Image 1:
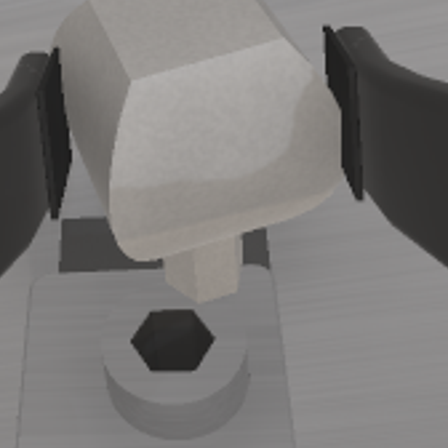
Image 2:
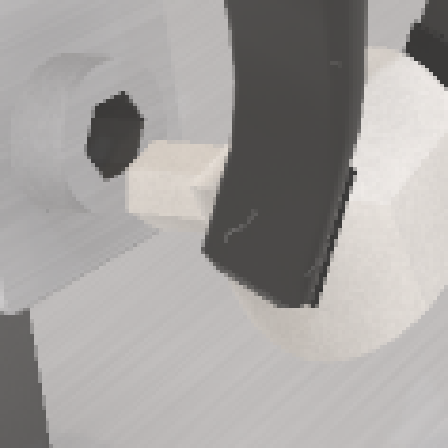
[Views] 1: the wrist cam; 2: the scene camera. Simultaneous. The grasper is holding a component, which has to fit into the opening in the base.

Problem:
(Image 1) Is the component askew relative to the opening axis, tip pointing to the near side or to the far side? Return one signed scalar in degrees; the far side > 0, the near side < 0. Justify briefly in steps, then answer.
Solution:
Tip at (204, 272)
30 mm back along its center line: (191, 121)
If it were straight, that would be at (191, 121)
The difference has a component of 0.0 px to the near side
At about 5.35 px/mm, that's 0.0 / 5.35 = 0.0 mm
Its tail end leans asin(0.0 / 30) = 0° that way
Answer: 0
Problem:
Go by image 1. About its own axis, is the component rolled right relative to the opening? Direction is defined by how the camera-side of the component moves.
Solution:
yes
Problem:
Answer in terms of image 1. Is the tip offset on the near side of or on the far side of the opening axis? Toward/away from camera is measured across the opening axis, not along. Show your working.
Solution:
Image 1: tip at (204, 272), opening at (172, 339)
Image 2: tip at (151, 183), opening at (115, 135)
Let g be the gap along the axis, d the offset away from image 1's camera, and s the offset to the right in image 1
s ≈ 5.7 mm
In image 1 it looks 8.9 mm out along the axis: 0.59 g + 0.81 d - 0.02 s = 8.9
In image 2 it looks 5.9 mm across the axis (down is positive): 0.9 d + 0.43 s = 5.9
Solving: g = 10.0 mm, d = 3.8 mm
Answer: far side
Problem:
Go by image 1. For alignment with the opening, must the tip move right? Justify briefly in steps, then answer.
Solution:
Tip at (204, 272), opening at (172, 339)
Gap along the axis ≈ 10.0 mm
Pushed straight in, it lands at (208, 315)
Its miss has a component of 38.6 px right
Scale that way ≈ 6.76 px/mm
Offset = 38.6 / 6.76 = 5.7 mm
Answer: no
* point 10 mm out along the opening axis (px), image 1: (167, 296)
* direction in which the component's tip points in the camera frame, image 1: [0.15, 0.79, 0.60]
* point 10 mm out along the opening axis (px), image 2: (173, 140)
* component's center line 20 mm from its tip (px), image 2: (272, 195)
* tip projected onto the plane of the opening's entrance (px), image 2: (92, 178)
